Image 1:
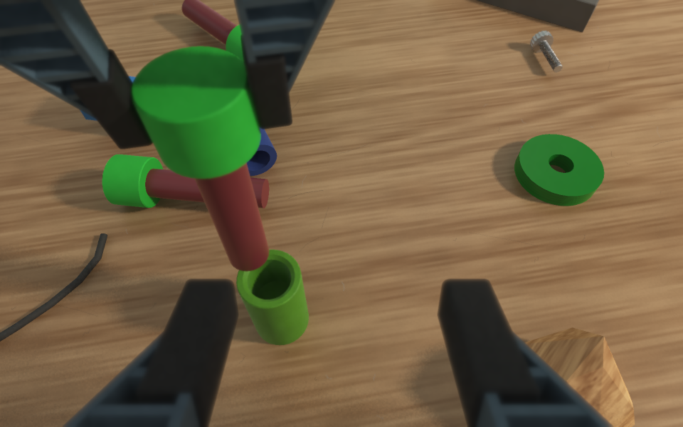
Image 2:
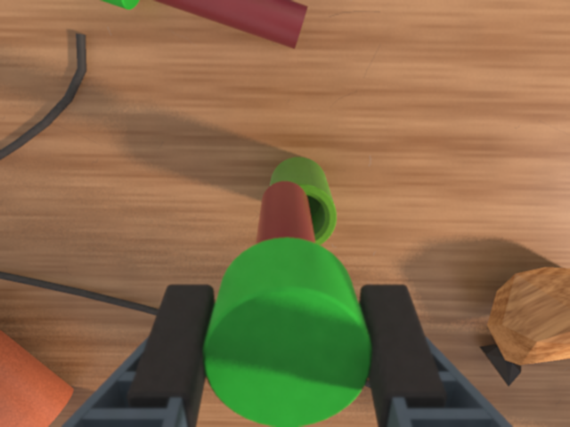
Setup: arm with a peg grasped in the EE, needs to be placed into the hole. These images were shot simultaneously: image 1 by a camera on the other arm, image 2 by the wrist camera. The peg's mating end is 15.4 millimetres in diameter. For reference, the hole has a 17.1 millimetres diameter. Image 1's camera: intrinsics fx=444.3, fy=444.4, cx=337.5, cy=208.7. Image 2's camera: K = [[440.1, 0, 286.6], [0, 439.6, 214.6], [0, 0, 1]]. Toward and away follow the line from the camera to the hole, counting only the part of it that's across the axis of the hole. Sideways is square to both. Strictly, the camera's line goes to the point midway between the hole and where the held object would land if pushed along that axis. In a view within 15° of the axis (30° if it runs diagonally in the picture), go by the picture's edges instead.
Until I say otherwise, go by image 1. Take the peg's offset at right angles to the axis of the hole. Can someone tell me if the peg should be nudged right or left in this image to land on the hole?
It should be nudged right.
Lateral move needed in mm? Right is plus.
4.1 mm
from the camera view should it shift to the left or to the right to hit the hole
to the right
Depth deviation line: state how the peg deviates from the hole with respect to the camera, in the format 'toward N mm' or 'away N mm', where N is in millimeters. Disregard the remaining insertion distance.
away 9.0 mm
